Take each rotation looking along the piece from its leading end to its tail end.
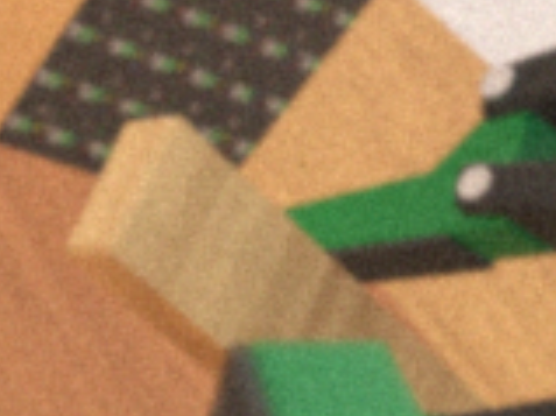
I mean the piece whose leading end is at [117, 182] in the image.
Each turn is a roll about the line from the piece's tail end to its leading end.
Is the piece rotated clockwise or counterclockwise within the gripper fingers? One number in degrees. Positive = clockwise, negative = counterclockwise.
5
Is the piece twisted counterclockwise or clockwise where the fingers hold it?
clockwise
